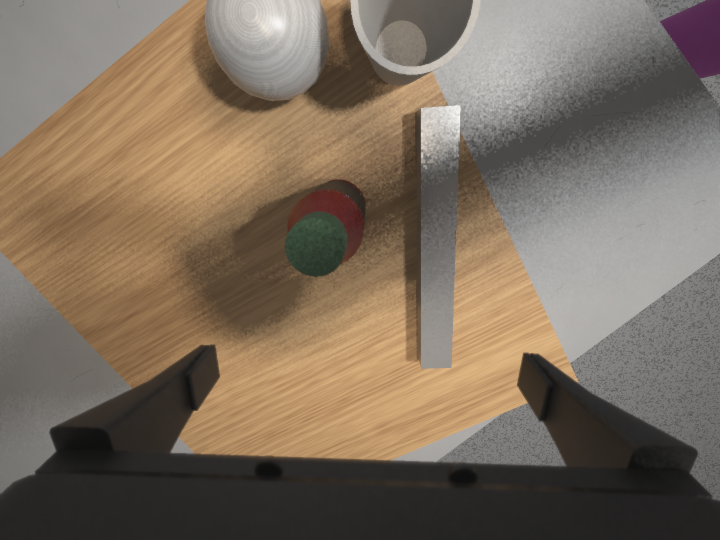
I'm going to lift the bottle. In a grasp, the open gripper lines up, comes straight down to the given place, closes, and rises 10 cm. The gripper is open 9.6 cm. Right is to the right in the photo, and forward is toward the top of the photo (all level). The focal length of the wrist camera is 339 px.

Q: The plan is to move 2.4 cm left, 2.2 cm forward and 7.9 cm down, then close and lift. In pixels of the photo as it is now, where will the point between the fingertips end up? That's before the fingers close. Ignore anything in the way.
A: (322, 238)

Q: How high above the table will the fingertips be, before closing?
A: 10.6 cm

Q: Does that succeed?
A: Yes

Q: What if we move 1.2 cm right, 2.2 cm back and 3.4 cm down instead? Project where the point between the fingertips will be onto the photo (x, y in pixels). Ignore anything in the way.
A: (394, 362)

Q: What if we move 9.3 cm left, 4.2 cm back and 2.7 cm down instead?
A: (157, 405)
